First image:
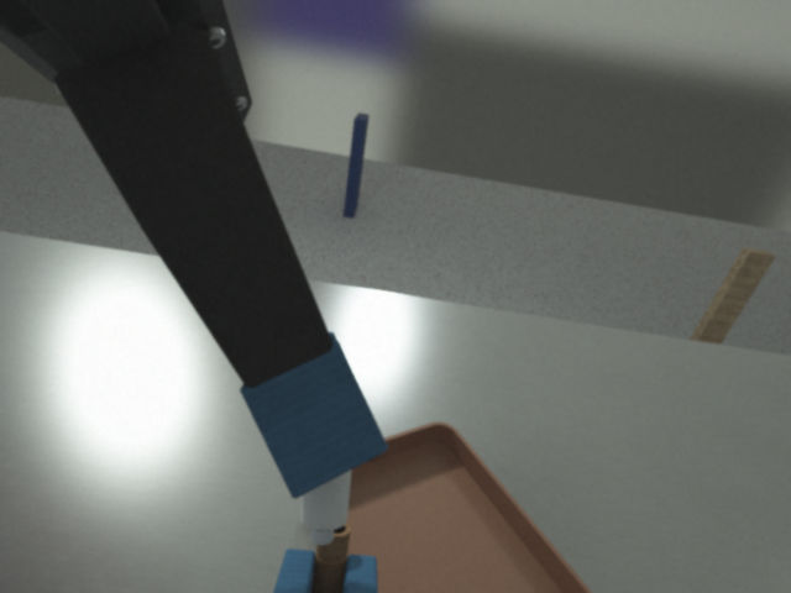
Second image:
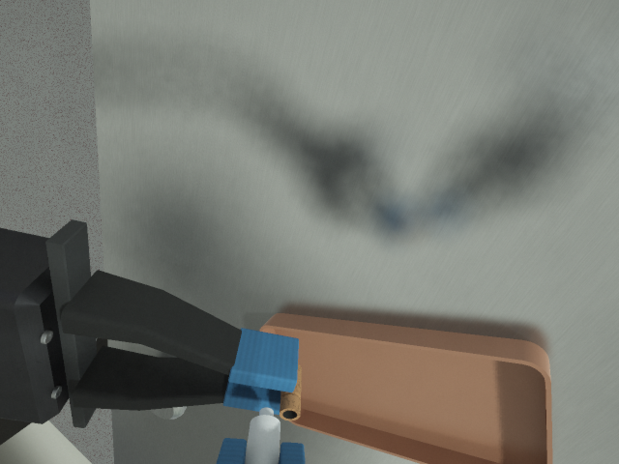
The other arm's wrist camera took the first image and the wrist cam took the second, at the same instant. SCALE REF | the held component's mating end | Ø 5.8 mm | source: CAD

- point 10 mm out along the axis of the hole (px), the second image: [288, 439]
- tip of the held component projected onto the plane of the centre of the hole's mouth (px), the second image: [267, 406]
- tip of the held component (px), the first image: [321, 539]
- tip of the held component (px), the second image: [266, 411]
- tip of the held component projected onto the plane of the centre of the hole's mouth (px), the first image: [320, 547]
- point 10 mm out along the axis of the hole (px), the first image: [339, 492]
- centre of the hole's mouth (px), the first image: [335, 527]
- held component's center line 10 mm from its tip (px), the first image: [325, 499]
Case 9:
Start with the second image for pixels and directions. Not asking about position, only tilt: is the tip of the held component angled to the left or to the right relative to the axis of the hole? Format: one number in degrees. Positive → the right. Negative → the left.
-1
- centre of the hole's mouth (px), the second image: [289, 414]
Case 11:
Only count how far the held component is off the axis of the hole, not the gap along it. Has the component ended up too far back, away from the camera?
No
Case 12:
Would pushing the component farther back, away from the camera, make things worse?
No
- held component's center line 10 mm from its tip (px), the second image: [264, 436]
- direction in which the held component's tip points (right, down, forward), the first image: [-0.09, 1.00, -0.01]
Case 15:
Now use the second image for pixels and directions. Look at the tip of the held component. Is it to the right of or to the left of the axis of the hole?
left
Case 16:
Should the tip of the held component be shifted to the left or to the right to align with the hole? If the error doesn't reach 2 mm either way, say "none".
right
